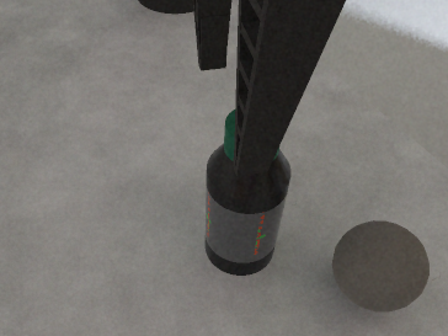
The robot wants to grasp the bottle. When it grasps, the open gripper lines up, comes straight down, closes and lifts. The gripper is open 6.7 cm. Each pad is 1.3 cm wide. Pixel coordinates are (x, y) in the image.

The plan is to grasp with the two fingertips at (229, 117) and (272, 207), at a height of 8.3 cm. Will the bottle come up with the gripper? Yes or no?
Yes
